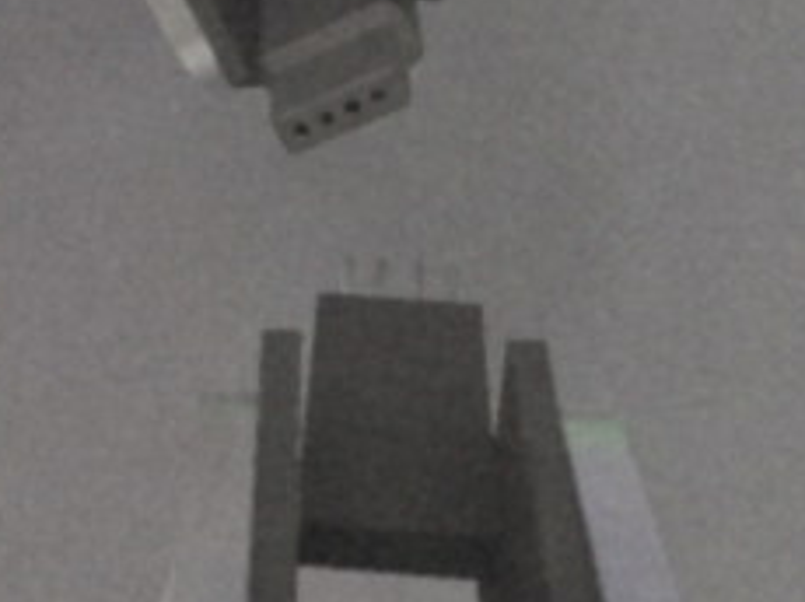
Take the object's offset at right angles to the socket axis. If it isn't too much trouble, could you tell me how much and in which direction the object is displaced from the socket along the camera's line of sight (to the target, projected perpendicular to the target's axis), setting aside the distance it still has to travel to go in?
2 mm toward the camera

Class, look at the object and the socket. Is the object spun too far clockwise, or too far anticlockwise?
clockwise

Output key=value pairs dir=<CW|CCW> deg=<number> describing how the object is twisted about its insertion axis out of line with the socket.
dir=CW deg=30

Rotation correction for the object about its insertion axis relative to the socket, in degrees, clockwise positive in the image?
-30

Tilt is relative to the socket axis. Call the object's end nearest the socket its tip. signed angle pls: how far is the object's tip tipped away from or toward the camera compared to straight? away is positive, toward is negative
+6°

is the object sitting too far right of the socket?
yes

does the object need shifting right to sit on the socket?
no

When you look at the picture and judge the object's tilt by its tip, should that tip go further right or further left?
The tip should go further left.
